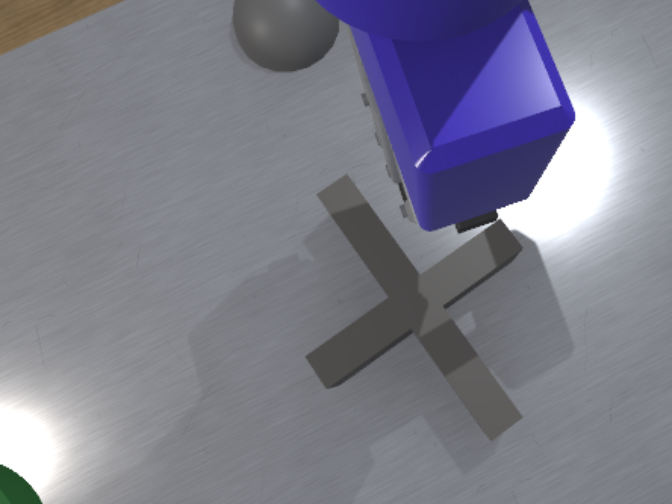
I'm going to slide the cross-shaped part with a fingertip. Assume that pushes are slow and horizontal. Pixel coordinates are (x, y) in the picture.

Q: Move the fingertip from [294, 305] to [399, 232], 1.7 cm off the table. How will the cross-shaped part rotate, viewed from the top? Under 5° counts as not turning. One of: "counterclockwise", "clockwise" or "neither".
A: clockwise
